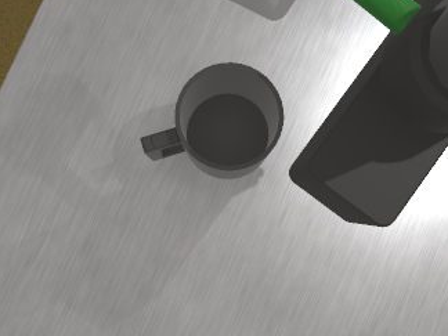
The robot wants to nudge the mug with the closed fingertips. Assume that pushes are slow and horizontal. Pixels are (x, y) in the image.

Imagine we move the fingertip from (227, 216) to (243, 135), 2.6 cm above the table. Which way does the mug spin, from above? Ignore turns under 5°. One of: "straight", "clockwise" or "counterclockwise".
counterclockwise
